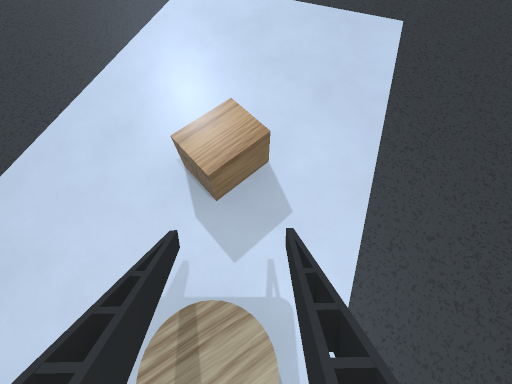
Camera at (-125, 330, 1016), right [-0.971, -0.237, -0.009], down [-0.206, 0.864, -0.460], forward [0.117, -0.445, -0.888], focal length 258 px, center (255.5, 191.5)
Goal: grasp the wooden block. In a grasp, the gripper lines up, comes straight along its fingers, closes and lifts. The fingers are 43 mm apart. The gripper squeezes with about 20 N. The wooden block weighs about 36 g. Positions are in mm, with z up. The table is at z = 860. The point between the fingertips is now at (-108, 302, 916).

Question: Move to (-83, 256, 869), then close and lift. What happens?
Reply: It slips out as the fingers close.
